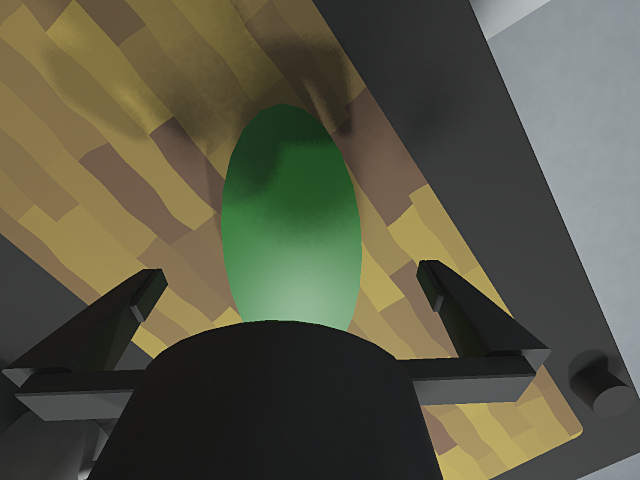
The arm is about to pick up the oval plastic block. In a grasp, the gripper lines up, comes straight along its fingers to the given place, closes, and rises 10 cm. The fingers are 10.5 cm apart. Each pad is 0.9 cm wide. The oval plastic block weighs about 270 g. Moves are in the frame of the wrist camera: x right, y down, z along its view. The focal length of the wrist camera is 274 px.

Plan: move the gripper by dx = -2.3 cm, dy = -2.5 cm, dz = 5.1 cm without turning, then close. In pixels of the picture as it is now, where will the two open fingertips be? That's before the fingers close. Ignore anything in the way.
(176, 223) and (350, 218)

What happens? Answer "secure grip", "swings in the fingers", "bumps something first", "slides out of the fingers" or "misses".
bumps something first

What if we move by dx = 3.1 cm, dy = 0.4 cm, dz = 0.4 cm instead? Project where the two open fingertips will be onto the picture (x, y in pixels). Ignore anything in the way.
(243, 284) and (485, 276)

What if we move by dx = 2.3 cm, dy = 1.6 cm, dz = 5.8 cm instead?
(255, 289) and (421, 284)

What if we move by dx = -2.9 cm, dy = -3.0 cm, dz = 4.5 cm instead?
(159, 213) and (340, 208)

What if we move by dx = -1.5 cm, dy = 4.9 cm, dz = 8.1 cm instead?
(208, 330) and (356, 325)

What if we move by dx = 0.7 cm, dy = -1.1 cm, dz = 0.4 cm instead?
(187, 248) and (431, 241)

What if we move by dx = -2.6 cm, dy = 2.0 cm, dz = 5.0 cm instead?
(169, 298) and (345, 293)
